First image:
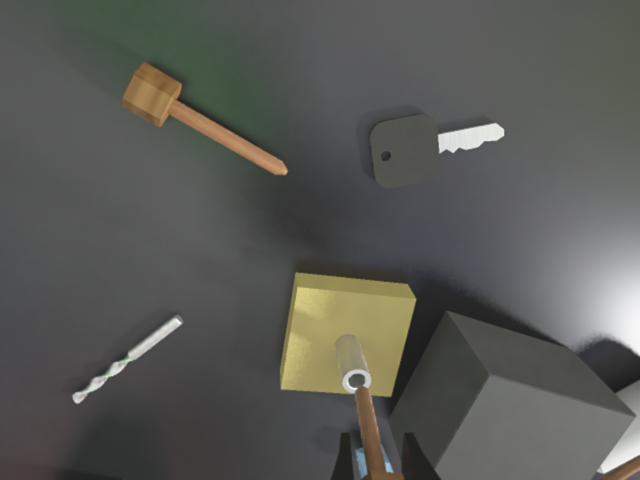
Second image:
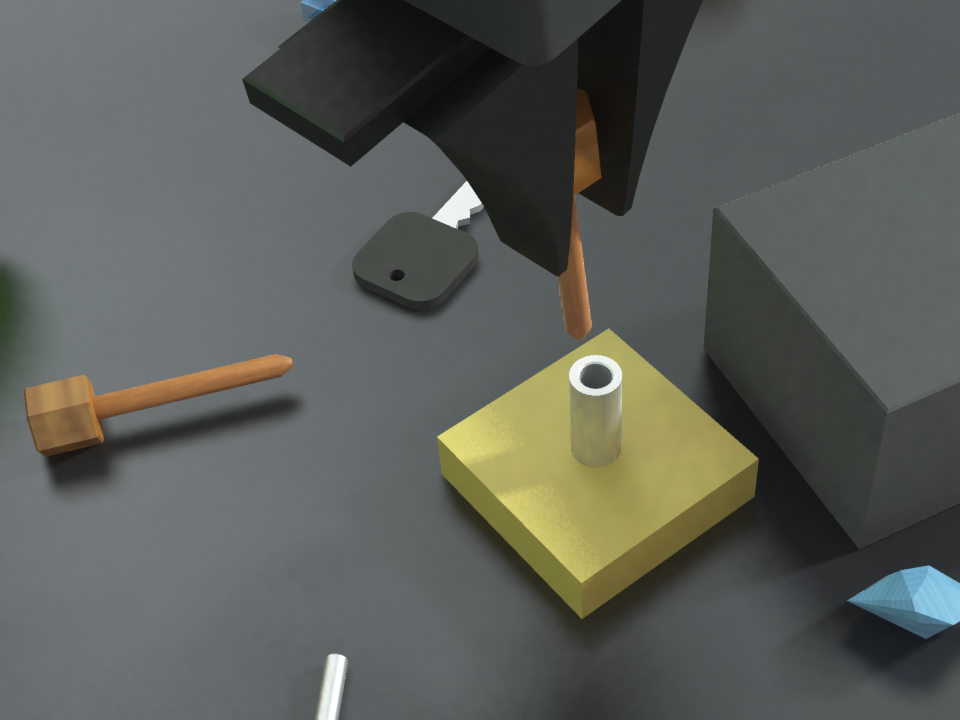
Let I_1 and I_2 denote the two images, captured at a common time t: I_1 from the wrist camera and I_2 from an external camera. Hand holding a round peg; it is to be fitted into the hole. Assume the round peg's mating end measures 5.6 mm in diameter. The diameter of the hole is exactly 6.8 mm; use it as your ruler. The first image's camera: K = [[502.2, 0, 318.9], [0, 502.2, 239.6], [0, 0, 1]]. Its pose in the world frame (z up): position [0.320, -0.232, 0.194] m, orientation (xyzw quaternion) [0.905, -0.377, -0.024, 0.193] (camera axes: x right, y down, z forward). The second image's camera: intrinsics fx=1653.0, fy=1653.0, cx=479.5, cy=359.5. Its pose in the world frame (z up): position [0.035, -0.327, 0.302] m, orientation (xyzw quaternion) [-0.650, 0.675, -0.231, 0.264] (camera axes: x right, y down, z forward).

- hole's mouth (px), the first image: (356, 381)
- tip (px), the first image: (361, 387)
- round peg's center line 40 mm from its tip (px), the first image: (377, 472)
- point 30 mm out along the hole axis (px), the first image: (372, 439)
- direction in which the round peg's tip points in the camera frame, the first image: [-0.03, -0.33, 0.94]
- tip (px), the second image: (579, 336)
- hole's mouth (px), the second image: (595, 375)
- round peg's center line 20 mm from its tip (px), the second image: (570, 270)
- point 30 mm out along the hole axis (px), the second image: (595, 275)
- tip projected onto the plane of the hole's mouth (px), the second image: (580, 365)
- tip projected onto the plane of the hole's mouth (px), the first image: (357, 372)

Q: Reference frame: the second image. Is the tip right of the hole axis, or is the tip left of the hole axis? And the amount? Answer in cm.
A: left, 0.32 cm

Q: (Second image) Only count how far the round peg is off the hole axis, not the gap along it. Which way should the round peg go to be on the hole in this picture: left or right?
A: right

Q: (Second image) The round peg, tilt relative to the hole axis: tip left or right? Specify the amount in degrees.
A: right, 4 degrees

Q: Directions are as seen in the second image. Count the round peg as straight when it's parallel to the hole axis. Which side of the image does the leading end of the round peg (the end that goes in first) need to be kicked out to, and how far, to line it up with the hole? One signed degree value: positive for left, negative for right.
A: 4°

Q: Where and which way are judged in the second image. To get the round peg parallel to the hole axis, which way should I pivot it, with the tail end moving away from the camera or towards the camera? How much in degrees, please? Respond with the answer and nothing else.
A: away, 1 degree

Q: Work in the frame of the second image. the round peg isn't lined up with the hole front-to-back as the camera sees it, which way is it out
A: back, away from the camera

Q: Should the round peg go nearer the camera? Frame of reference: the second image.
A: Yes
